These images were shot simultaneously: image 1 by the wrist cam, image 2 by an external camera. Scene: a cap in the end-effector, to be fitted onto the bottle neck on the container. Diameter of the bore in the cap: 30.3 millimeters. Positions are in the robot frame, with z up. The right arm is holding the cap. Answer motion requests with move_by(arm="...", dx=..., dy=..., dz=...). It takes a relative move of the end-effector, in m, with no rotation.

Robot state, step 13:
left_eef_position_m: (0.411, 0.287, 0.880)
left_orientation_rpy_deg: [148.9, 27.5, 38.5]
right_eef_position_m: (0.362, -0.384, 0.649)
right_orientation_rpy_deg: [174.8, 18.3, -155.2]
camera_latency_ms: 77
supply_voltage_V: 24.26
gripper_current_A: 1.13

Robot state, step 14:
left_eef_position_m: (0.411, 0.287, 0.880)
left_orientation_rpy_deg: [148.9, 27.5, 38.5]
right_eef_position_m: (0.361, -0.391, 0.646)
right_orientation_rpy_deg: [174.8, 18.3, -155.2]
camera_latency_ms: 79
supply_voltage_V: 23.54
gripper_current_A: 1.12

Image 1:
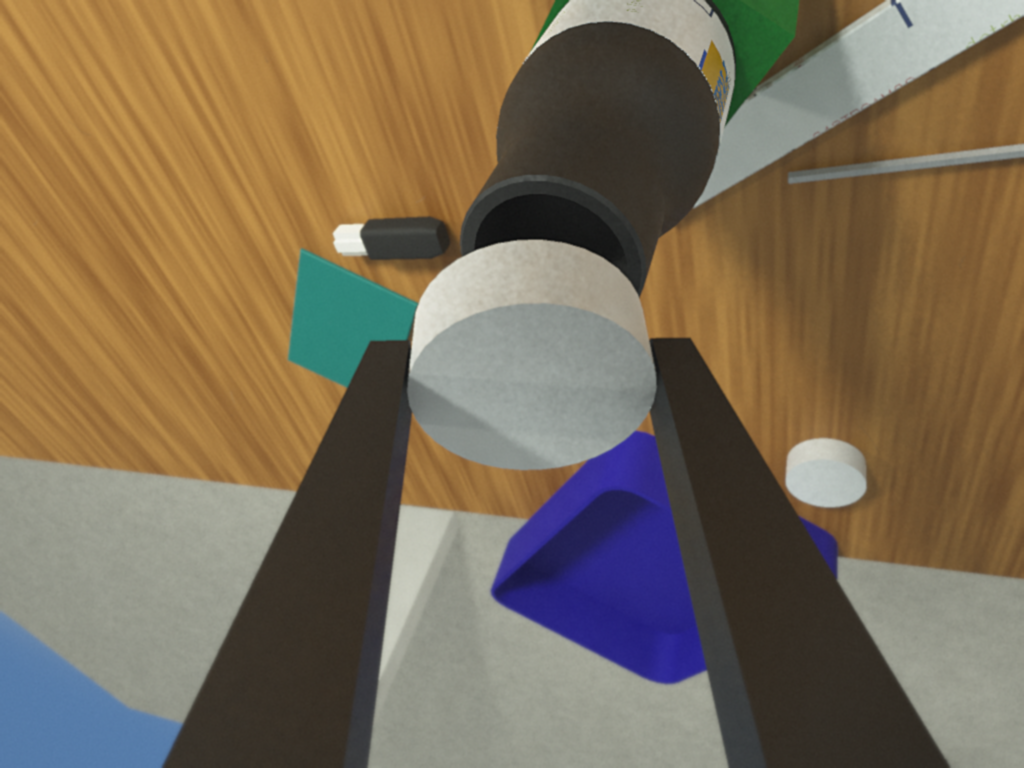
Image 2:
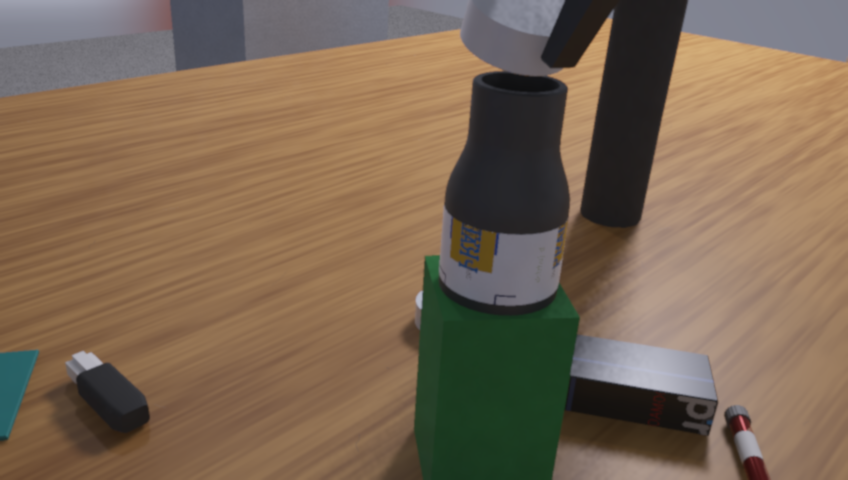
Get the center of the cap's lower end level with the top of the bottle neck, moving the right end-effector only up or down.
move_by(arm="right", dx=0.000, dy=0.000, dz=-0.011)
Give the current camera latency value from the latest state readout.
79 ms
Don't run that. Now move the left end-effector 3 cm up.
move_by(arm="left", dx=0.000, dy=0.000, dz=0.030)
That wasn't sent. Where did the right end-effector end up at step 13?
(0.362, -0.384, 0.649)
